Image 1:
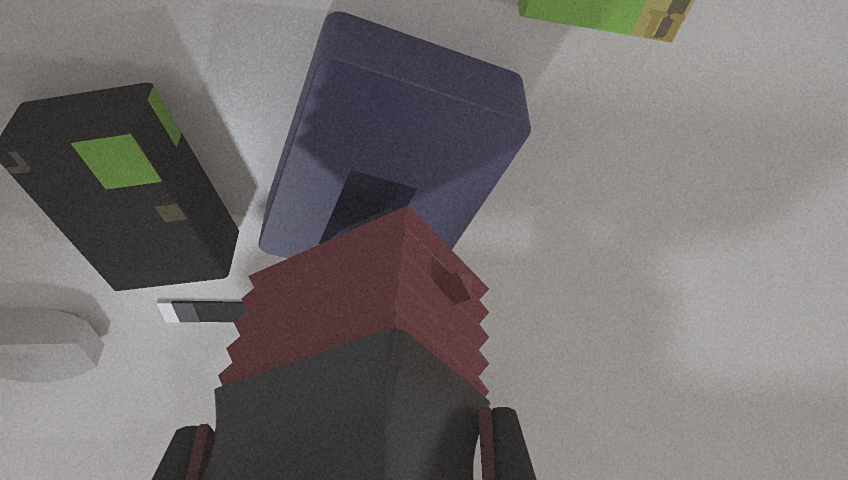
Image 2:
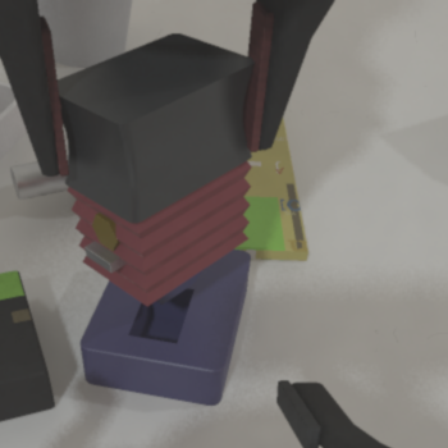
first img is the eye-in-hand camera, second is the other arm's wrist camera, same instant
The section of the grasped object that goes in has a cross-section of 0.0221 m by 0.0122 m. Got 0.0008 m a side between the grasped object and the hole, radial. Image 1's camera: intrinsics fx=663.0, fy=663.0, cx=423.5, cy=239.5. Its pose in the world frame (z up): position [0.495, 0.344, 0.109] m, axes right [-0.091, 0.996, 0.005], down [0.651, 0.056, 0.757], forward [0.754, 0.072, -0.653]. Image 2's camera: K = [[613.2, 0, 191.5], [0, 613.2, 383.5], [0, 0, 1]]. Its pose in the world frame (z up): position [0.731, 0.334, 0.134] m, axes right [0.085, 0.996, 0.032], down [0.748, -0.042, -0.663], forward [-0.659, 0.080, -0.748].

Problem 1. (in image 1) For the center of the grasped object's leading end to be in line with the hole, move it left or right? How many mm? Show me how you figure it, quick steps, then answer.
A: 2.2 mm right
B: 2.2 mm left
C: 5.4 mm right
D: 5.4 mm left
Tip at [375, 229], hole at [365, 217]
Gap along the axis ≈ 5.9 mm
Pushed straight in, it lands at [377, 208]
Its miss has a component of 10.6 px right
Scale that way ≈ 4.82 px/mm
Offset = 10.6 / 4.82 = 2.2 mm
Answer: B
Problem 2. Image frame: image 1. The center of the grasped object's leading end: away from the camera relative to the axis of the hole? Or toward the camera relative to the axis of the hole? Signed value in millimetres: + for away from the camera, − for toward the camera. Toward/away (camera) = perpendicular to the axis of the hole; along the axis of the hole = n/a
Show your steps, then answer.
Image 1: tip at [375, 229], hole at [365, 217]
Image 2: tip at [169, 288], hole at [162, 311]
Let g be the gap along the axis, d the offset away from image 1's camera, and s the offset to the right in image 1
s ≈ 2.2 mm
In image 1 it looks 2.3 mm out along the axis: 0.74 g + 0.68 d - 0.01 s = 2.3
In image 2 it looks 6.5 mm out along the axis: 0.75 g - 0.67 d + 0.02 s = 6.5
Solving: g = 5.9 mm, d = -3.0 mm
Answer: -3.0
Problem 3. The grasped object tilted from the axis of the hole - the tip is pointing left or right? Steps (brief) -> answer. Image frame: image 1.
Tip at [375, 229]
30 mm back along its center line: [356, 359]
If it were straight, that would be at [368, 360]
The difference has a component of 12.2 px left
At about 5.86 px/mm, that's 12.2 / 5.86 = 2.1 mm
Its tail end leans asin(2.1 / 30) = 4° that way, so its tip points right
Answer: right
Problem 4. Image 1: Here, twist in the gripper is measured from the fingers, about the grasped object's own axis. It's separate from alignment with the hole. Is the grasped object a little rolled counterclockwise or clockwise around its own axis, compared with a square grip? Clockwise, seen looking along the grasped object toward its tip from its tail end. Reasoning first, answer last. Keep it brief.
Across its tip, its midline runs from [351, 240] to [401, 218]
Square in the fingers, that would run from [345, 230] to [406, 228]
So it's rolled about 28° counterclockwise
Answer: counterclockwise
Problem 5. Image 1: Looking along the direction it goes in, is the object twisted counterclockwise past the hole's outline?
No.
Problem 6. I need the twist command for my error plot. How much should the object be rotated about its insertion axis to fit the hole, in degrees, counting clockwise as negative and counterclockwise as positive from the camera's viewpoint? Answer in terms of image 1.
33°
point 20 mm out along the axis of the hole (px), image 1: [360, 294]
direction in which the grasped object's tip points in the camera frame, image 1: [0.06, -0.75, 0.66]
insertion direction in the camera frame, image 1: [0.00, -0.76, 0.65]
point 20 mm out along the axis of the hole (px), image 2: [162, 254]
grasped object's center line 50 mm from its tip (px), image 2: [155, 116]
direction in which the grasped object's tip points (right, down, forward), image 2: [0.04, 0.66, 0.75]
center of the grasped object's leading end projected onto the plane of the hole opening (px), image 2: [169, 304]
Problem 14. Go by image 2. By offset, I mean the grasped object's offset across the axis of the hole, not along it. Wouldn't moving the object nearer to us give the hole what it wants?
Yes
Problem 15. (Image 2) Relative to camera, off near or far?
Far
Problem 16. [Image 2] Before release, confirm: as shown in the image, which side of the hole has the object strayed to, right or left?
Right
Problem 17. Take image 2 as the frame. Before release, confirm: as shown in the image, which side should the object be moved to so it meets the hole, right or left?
Left
